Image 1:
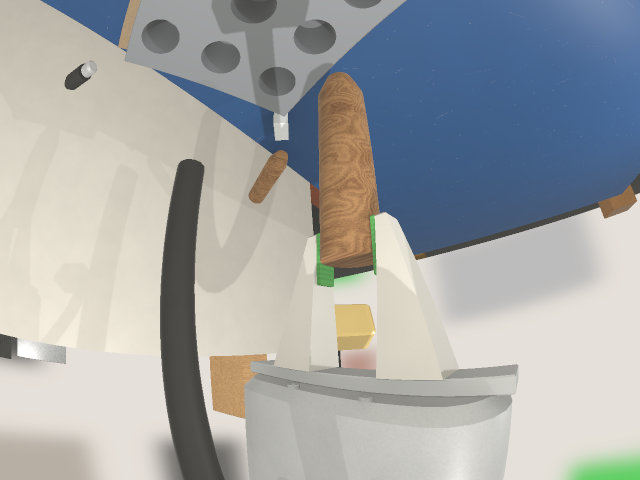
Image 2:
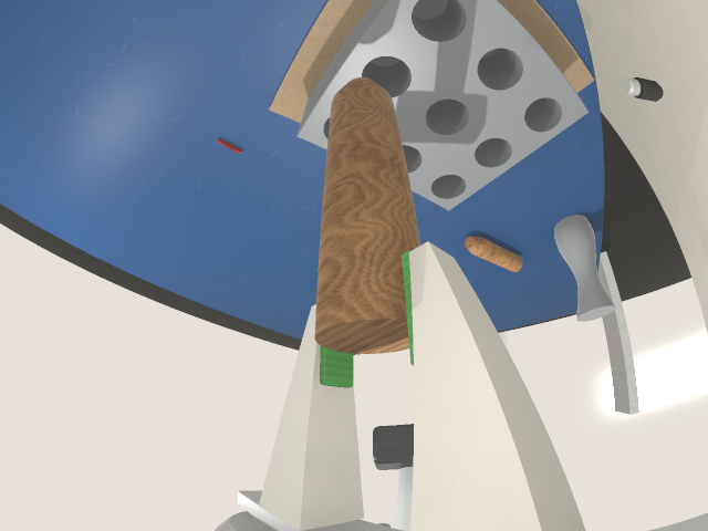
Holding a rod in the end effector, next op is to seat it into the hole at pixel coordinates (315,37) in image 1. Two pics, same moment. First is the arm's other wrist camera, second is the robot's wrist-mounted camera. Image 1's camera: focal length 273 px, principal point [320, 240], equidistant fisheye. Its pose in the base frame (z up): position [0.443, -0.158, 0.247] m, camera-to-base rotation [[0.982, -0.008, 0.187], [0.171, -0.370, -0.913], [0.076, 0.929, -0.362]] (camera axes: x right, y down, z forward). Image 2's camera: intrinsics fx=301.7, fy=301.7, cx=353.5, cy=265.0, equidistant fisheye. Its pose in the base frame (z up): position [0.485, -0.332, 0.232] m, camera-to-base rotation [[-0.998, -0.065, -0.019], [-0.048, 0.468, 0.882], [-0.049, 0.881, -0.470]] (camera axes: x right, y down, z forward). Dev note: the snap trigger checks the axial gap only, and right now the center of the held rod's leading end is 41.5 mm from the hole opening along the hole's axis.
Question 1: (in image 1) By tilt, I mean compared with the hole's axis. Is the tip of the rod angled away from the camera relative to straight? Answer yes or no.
no
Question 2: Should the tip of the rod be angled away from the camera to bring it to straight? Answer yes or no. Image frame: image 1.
yes
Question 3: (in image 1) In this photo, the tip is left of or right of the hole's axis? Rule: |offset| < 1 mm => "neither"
right
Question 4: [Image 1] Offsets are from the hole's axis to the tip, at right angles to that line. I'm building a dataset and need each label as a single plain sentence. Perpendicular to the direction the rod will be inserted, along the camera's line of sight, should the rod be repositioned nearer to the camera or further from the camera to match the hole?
It should be repositioned nearer to the camera.
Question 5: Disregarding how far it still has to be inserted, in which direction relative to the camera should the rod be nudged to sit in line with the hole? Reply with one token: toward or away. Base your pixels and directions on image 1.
toward
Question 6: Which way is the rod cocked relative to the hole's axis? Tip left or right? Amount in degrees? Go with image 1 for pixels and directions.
right, 4 degrees
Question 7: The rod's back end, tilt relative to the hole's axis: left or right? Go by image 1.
left
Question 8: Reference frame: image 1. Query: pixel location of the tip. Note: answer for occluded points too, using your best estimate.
[339, 82]
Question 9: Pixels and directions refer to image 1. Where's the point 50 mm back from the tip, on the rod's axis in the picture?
[344, 139]
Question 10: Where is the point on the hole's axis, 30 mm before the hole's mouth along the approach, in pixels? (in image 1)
[318, 57]
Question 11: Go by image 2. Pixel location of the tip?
[361, 92]
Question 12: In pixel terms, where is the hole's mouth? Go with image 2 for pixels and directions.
[386, 77]
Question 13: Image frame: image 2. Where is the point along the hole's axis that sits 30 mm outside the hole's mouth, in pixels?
[388, 102]
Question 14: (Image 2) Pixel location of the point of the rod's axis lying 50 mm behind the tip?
[365, 155]
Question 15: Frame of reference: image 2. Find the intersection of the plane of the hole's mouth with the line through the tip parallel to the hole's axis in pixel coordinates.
[363, 60]
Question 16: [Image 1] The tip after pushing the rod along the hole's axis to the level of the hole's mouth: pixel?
[332, 51]
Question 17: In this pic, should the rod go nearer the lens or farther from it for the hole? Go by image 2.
Farther
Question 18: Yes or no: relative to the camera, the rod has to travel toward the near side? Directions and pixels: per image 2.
No
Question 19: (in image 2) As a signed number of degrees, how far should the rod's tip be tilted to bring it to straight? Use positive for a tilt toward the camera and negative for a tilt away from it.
+3°
